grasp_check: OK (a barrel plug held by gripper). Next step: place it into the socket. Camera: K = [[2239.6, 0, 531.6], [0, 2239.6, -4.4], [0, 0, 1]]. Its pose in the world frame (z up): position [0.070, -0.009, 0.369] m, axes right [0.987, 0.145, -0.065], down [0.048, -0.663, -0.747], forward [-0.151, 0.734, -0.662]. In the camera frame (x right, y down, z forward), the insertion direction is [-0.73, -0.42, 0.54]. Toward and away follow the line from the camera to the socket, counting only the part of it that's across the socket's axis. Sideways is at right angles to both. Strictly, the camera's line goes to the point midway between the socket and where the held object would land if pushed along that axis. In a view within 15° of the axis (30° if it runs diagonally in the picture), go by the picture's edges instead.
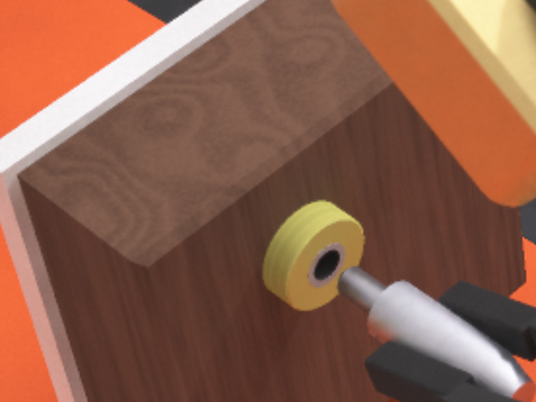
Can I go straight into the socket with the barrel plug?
Yes. It's lined up and straight, so guide it straight in.
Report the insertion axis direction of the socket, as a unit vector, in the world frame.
[-0.82, 0.57, 0.00]
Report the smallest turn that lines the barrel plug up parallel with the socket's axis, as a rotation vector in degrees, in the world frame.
[0, 0, 0]
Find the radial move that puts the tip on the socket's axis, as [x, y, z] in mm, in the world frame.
[0.0, 0.0, -0.2]
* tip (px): [345, 277]
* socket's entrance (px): [326, 265]
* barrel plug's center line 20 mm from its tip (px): [428, 335]
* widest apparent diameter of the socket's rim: 35 px
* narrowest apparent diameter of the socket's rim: 19 px
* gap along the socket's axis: 5 mm
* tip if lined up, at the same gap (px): [345, 278]
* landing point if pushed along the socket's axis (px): [326, 264]
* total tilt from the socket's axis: 0 degrees
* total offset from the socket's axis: 0 mm
